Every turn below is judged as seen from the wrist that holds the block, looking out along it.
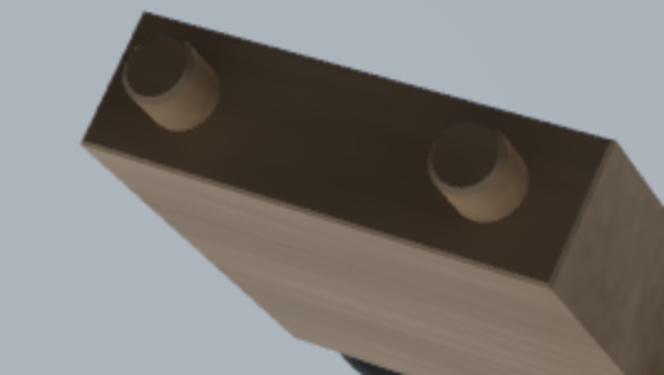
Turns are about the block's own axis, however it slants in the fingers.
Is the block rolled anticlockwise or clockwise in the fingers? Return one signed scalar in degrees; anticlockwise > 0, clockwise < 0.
-16.7
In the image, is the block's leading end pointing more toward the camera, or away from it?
Toward
